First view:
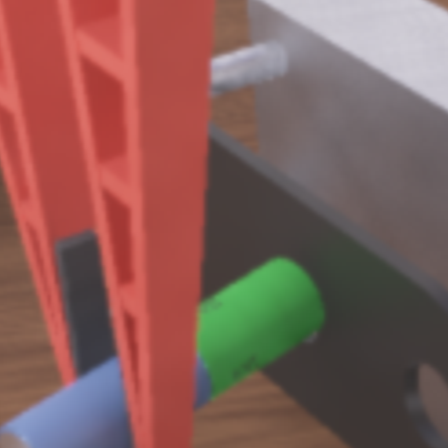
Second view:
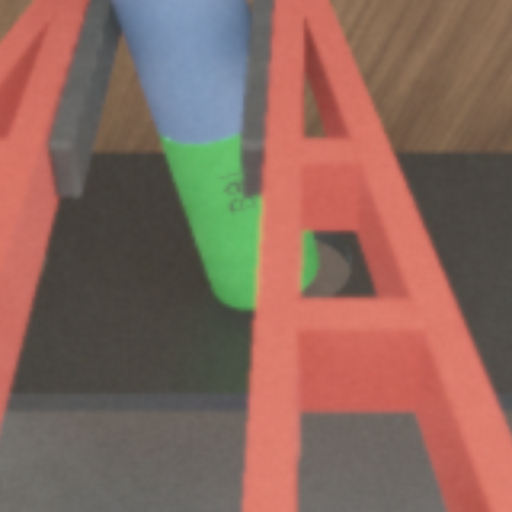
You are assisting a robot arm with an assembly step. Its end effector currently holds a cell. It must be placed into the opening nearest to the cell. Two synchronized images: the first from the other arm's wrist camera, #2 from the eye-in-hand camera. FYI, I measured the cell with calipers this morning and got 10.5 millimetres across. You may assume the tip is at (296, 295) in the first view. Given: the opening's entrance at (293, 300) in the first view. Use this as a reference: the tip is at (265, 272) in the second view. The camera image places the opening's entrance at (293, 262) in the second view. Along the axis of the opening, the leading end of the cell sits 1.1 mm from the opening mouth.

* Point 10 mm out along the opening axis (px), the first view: (227, 326)
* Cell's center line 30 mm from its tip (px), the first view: (116, 409)
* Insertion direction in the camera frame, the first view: [0.82, -0.37, 0.43]
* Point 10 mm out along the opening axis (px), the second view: (291, 184)
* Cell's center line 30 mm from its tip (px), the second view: (181, 4)
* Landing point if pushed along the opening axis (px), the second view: (266, 280)
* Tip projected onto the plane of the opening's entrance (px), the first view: (303, 292)
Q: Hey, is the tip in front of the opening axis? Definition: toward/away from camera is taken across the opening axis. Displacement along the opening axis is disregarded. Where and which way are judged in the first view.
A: Yes
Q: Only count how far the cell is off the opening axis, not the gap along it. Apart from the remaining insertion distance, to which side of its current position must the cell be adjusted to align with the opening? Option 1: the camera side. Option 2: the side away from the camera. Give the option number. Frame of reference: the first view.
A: 2
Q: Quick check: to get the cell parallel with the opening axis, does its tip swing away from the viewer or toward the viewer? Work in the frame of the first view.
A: Toward
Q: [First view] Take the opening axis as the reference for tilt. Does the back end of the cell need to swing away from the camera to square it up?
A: Yes
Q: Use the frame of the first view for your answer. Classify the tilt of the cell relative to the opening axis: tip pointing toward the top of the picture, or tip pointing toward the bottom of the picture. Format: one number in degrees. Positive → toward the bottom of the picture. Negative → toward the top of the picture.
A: -9.1
